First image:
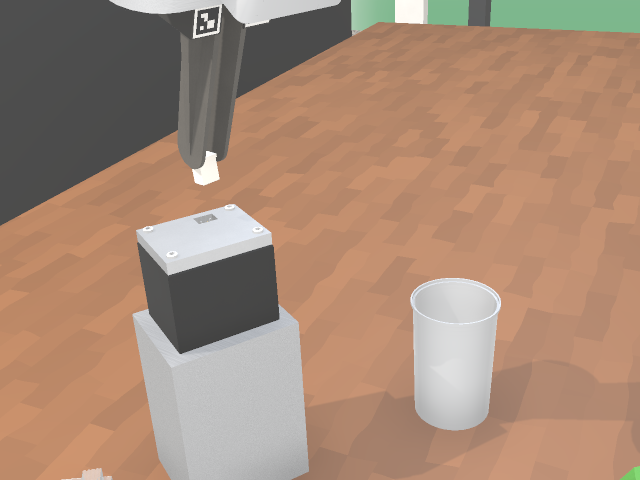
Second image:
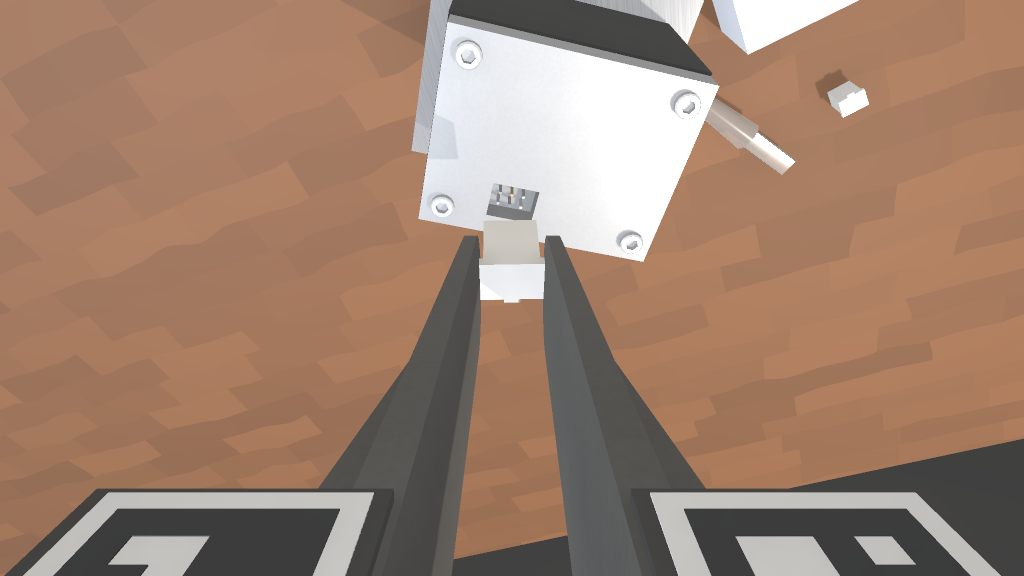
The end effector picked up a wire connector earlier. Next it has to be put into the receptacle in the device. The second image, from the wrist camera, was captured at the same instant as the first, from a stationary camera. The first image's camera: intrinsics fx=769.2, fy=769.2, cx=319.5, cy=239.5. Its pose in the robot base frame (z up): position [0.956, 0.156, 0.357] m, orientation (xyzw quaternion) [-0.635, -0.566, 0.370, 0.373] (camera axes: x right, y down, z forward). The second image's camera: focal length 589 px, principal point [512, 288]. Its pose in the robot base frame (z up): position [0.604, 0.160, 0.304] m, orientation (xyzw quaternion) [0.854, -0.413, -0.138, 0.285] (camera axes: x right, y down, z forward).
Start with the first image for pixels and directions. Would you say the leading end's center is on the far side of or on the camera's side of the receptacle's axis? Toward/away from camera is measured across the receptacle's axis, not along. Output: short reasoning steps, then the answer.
The first image: leading end at [207, 181], receptacle at [205, 218]
The second image: leading end at [509, 235], receptacle at [512, 203]
Let g be the gap along the axis, d the offset away from the first image's camera, and s the offset to the right in the first image
s ≈ 3.6 mm
In the first image it looks 20.7 mm out along the axis: 0.91 g + 0.41 d = 20.7
In the second image it looks -0.6 mm across the axis (right is positive): -0.55 d - 0.84 s = -0.6
Solving: g = 24.7 mm, d = -4.4 mm
Answer: Camera's side

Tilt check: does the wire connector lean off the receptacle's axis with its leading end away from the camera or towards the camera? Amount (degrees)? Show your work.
If it were straight, the wire connector would be seen about 68° from end-on
It's seen about 71° from end-on
Its tail end leans 71 - 68 = 3° away from the camera, so its leading end points towards the camera
Answer: Towards, 3°

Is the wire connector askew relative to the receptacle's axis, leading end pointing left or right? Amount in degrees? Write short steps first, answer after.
Leading end at [207, 181]
10 mm back along its center line: [204, 164]
If it were straight, that would be at [205, 164]
The difference has a component of 1.2 px left
At about 1.82 px/mm, that's 1.2 / 1.82 = 0.7 mm
Its tail end leans asin(0.7 / 10) = 4° that way, so its leading end points right
Answer: Right, 4°

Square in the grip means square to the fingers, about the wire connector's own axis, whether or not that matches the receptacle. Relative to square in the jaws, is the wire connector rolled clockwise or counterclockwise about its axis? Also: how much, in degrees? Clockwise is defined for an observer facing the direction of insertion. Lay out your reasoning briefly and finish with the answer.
Across its leading end, its midline runs from [199, 184] to [215, 178]
Square in the fingers, that would run from [199, 184] to [215, 178]
So it's rolled about 0°
Answer: 0°

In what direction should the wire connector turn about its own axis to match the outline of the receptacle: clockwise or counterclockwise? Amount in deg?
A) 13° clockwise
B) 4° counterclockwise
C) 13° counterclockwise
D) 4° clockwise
A

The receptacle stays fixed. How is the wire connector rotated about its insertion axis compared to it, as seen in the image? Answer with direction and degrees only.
counterclockwise 13 degrees

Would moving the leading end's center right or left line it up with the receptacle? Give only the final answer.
Left

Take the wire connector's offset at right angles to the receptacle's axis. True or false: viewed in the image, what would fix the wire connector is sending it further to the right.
False
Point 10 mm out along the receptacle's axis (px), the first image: [203, 203]
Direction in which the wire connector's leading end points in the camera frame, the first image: [0.12, 0.90, 0.41]
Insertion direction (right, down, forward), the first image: [0.05, 0.89, 0.45]
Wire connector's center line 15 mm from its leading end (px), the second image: [512, 281]
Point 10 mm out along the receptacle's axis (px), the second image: [512, 223]
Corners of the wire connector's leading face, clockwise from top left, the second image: [483, 219], [536, 219], [535, 251], [484, 252]
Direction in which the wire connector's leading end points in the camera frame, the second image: [-0.03, -0.66, 0.75]
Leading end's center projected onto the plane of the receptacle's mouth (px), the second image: [510, 183]
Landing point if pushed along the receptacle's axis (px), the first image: [212, 221]

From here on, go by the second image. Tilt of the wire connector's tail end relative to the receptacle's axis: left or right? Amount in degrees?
Right, 2°
